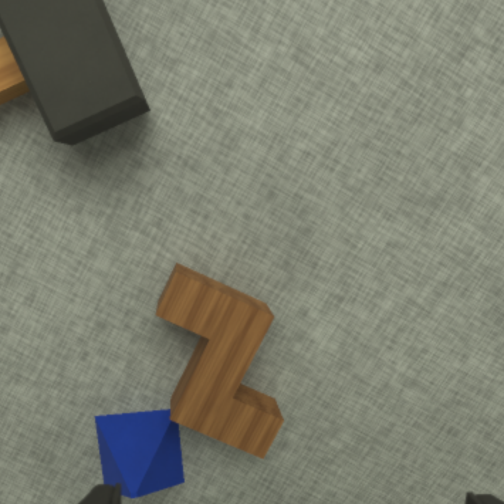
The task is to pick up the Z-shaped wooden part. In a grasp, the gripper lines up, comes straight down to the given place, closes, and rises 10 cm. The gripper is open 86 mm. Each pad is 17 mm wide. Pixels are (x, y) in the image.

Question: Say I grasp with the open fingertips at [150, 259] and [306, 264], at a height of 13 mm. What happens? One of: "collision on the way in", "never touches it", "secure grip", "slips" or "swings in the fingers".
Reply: slips
